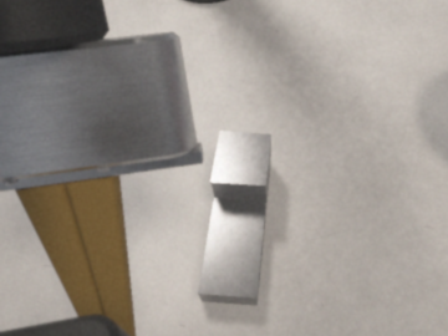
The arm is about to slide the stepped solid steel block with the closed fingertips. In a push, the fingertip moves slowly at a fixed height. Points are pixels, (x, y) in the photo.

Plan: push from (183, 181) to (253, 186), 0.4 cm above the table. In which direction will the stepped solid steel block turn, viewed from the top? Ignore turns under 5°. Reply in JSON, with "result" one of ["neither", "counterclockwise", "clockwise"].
{"result": "clockwise"}
